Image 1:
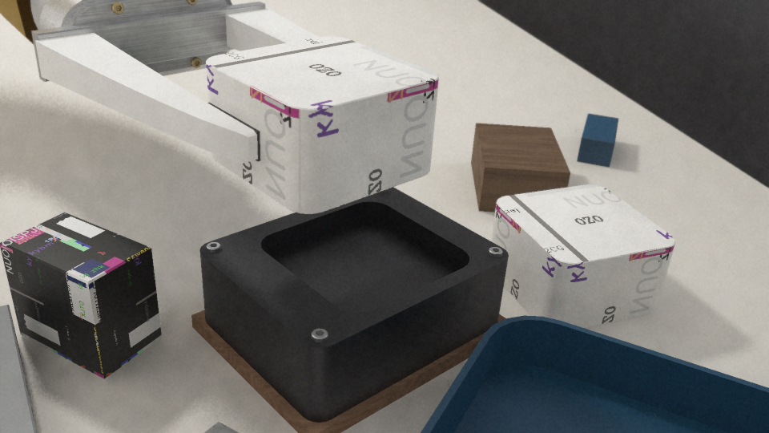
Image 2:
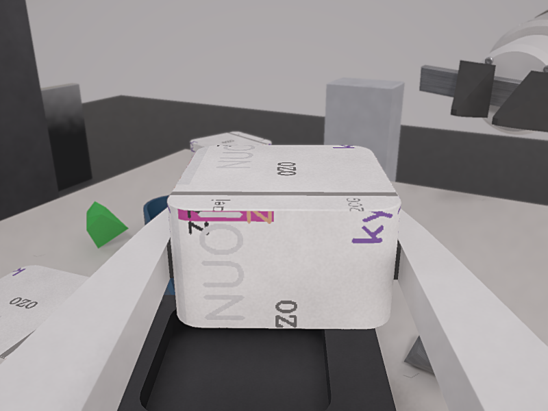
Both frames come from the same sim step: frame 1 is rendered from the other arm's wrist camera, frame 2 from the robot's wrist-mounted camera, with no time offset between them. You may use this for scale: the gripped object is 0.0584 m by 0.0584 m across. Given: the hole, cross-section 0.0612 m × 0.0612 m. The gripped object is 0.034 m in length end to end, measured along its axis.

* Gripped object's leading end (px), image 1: (320, 162)
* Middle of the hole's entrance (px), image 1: (365, 250)
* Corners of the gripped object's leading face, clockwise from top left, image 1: (202, 153), (334, 118), (439, 171), (303, 219)
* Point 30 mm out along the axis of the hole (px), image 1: (368, 178)
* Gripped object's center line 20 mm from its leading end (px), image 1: (321, 107)
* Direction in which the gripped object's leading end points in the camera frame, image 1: [-0.06, 0.87, 0.48]
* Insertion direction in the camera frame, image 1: [-0.06, 0.87, 0.49]
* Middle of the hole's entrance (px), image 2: (241, 351)
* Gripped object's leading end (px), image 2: (283, 273)
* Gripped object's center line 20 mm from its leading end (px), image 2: (283, 215)
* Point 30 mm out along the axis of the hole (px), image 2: (239, 278)
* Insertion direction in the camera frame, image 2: [0.00, 0.93, 0.37]
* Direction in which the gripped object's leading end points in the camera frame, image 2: [0.00, 0.93, 0.37]
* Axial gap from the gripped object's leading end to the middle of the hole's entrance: 37.1 mm
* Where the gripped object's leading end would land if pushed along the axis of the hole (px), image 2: (282, 368)
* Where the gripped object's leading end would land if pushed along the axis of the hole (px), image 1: (319, 252)

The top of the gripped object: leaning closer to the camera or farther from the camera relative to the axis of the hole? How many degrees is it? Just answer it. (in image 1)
0°

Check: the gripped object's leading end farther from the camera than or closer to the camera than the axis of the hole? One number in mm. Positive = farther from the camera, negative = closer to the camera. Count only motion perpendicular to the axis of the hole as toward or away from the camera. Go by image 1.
-2.8
